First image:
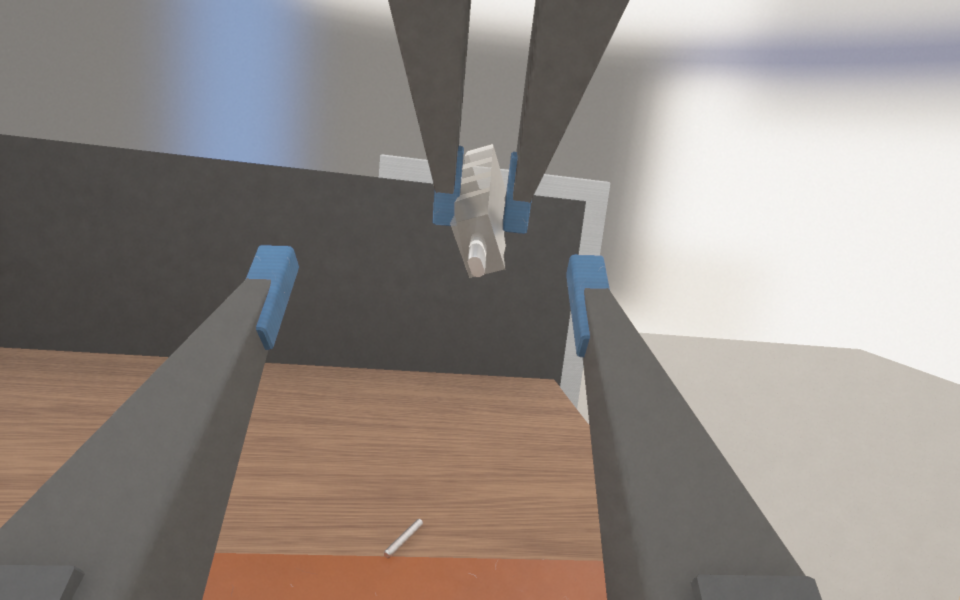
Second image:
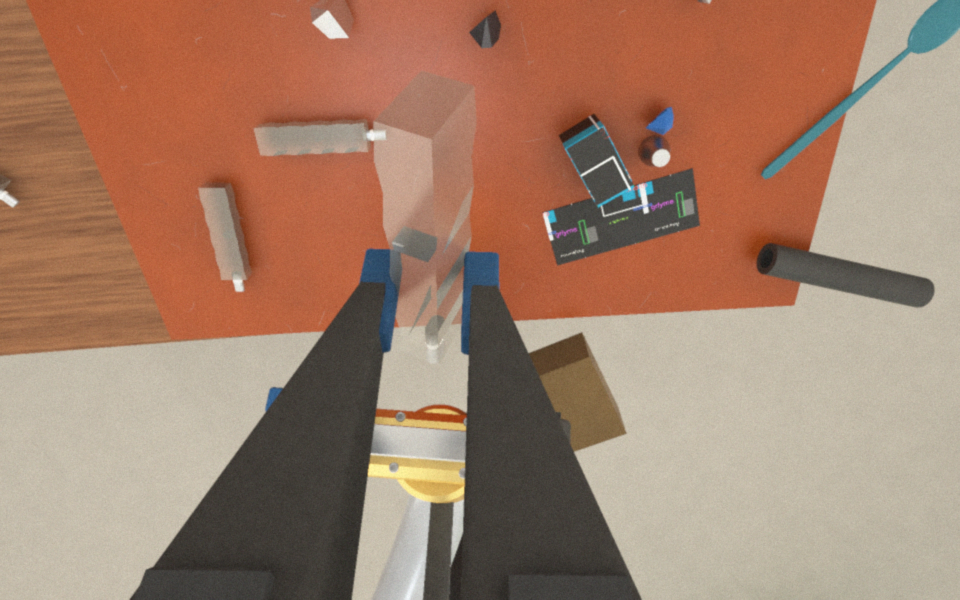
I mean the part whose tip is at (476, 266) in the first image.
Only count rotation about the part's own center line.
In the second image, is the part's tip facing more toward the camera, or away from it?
Away
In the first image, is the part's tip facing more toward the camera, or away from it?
Toward
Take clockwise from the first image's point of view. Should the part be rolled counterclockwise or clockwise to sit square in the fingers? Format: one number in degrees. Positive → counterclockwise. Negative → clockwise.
-22
